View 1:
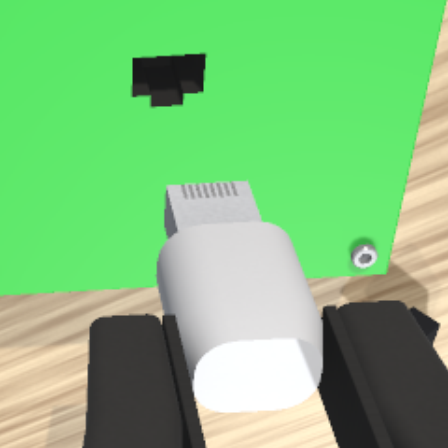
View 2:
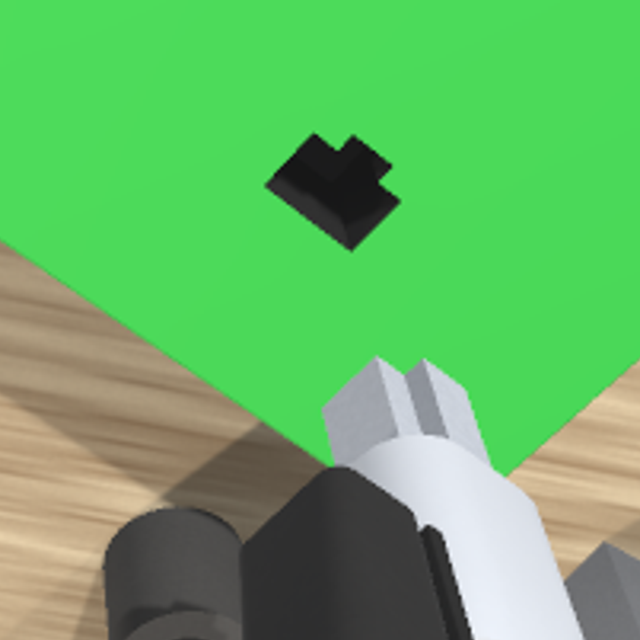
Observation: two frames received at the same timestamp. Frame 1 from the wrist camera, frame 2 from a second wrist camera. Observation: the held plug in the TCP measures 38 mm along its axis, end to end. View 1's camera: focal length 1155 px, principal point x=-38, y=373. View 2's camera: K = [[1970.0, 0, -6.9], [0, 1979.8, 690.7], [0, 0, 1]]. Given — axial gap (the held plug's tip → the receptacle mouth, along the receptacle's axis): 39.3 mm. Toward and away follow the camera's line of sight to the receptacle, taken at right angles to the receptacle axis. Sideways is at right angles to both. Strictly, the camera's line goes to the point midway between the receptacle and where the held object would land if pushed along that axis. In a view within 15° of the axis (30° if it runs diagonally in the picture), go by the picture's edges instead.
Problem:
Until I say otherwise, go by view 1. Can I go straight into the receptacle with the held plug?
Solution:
Yes. It's lined up and straight, so guide it straight in.
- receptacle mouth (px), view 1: x=168, y=75
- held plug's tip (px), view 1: x=204, y=201
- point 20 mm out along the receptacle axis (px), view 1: x=186, y=134
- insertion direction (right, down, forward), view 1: [-0.01, -0.66, 0.75]
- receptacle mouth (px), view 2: x=332, y=193
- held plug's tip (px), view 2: x=396, y=415
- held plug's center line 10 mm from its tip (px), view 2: x=416, y=484
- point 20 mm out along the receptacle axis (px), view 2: x=362, y=296
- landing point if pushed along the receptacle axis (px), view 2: x=333, y=195
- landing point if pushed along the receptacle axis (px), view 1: x=167, y=74
